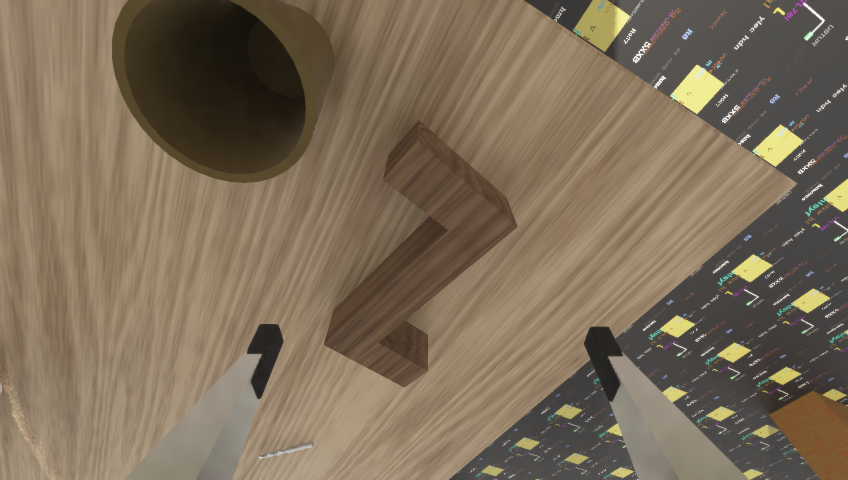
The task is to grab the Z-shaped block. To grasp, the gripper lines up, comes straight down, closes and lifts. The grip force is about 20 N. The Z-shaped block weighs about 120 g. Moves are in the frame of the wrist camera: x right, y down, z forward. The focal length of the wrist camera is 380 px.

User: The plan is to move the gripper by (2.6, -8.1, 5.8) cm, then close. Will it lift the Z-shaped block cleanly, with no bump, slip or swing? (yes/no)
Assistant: no

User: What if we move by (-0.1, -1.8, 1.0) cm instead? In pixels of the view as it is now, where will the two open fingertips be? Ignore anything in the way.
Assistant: (289, 276) and (572, 278)

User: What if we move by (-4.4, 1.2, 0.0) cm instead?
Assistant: (153, 367) and (457, 369)
